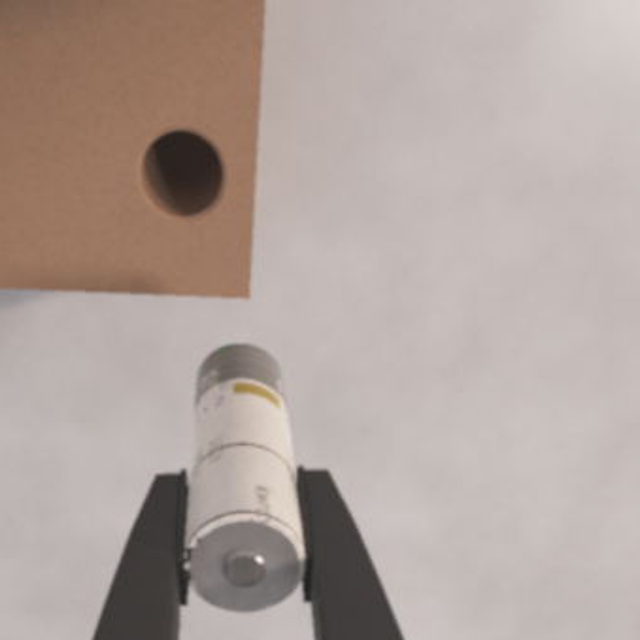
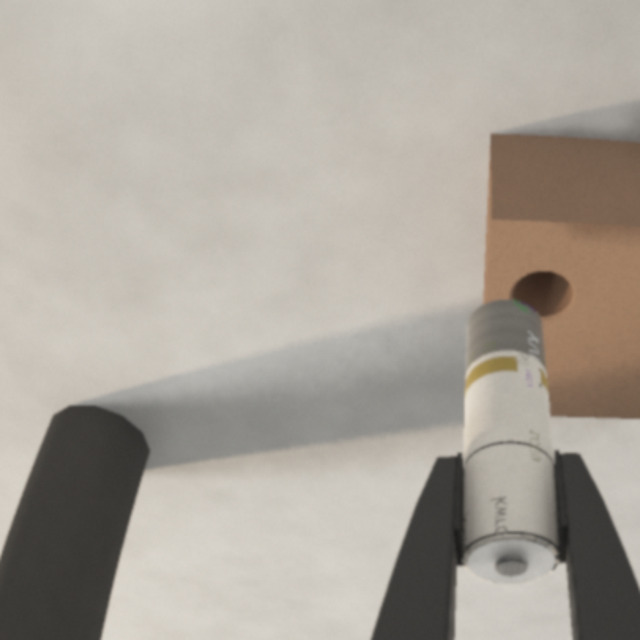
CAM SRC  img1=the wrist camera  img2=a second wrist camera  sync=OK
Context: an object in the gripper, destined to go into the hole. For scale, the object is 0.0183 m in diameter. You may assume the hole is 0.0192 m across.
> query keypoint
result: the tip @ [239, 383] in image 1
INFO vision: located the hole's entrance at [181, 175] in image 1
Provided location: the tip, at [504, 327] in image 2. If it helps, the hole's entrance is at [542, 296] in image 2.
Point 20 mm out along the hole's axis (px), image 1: [177, 197]
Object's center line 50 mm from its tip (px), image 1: [243, 512]
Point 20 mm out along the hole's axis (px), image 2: [546, 339]
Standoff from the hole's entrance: 48 mm
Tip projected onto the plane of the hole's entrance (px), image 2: [501, 216]
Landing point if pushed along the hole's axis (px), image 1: [237, 303]
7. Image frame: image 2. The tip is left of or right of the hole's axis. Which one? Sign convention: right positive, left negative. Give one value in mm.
-11
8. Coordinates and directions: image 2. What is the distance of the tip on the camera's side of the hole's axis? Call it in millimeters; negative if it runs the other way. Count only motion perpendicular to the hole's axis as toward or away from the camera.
31
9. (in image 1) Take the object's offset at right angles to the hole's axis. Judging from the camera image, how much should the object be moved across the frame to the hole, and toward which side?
15 mm toward the left
